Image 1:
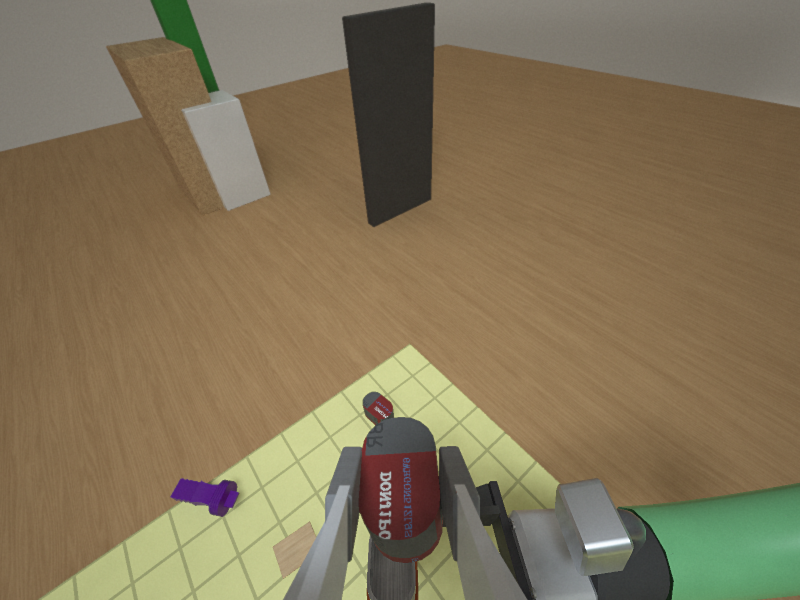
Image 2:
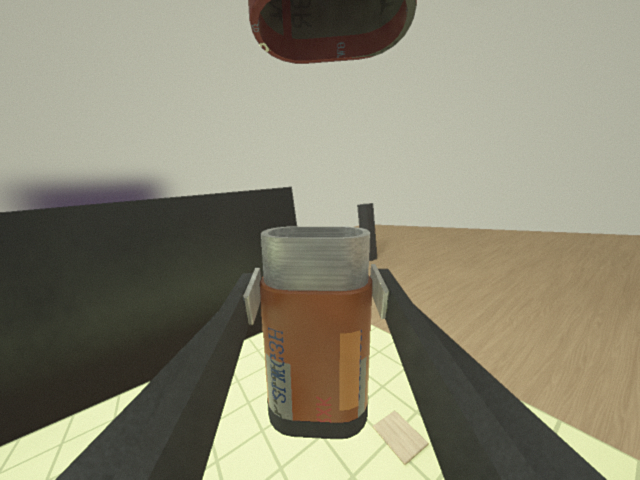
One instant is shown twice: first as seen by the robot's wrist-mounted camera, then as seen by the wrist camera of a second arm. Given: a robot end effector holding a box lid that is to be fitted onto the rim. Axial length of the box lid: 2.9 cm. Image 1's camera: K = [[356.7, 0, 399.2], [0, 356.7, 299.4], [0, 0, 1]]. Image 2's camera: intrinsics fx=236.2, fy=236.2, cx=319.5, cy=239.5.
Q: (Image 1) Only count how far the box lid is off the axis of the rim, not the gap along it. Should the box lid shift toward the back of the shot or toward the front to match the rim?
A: Toward the front
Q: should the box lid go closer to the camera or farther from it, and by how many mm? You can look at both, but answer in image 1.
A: closer to the camera, 6 mm
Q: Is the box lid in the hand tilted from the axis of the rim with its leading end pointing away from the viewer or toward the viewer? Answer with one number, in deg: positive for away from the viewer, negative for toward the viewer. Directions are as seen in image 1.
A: 1
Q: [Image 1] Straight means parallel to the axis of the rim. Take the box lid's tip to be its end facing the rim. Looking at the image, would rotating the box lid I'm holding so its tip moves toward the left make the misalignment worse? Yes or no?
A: No
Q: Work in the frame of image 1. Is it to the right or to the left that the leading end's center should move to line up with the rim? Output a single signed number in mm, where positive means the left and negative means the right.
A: 9
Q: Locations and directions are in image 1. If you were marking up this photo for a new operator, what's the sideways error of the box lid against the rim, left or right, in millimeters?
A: Right, 9 mm
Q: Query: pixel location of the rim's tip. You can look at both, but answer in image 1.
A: (391, 560)
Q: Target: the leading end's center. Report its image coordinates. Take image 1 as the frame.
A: (406, 499)
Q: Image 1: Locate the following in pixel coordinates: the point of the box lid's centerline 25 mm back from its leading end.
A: (399, 475)
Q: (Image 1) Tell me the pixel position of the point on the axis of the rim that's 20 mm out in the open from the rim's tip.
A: (389, 548)
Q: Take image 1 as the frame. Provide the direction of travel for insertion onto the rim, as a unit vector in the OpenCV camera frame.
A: [0.02, 0.78, 0.63]
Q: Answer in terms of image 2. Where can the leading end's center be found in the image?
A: (331, 30)
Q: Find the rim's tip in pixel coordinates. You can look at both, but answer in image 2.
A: (315, 231)
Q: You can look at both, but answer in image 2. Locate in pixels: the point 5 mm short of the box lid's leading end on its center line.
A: (330, 11)
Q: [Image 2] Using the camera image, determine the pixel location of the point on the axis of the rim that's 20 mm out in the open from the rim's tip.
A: (314, 178)
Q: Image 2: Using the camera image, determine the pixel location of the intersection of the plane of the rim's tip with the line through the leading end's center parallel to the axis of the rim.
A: (331, 236)
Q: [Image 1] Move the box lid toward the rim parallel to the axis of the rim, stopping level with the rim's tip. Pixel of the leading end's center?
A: (407, 547)
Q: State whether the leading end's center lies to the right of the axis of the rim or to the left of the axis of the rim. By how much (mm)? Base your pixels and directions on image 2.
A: Right, 6 mm
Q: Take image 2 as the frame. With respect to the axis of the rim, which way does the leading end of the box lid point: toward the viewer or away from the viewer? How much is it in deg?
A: Toward, 5°
